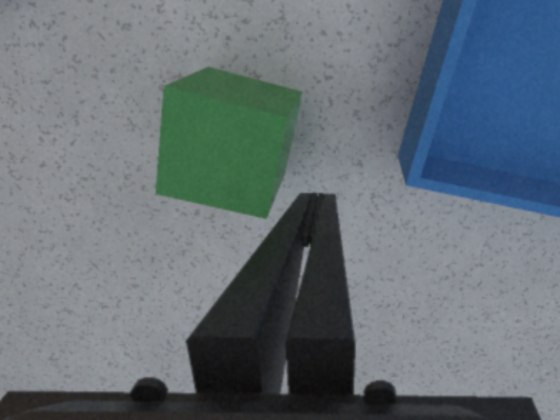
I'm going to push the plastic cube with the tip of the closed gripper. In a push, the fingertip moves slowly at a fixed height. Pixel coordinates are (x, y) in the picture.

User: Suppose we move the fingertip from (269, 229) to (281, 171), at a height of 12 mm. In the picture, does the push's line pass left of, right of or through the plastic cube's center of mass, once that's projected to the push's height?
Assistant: Right of it

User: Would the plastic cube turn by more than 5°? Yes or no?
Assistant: Yes
